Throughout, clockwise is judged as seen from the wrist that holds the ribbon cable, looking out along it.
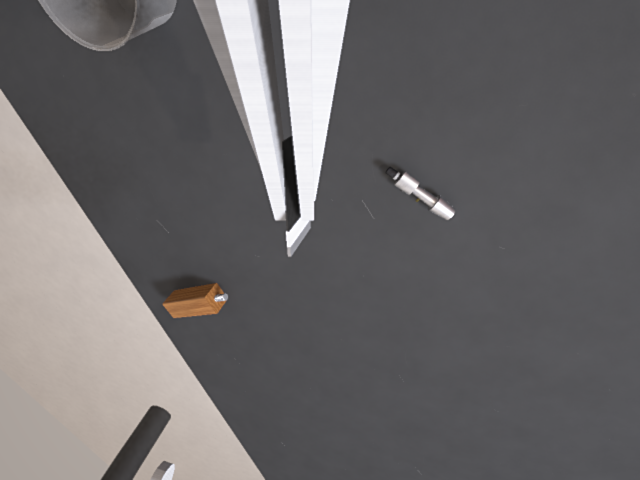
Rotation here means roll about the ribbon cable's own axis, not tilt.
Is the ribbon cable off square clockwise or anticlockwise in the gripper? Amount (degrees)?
clockwise, 16 degrees
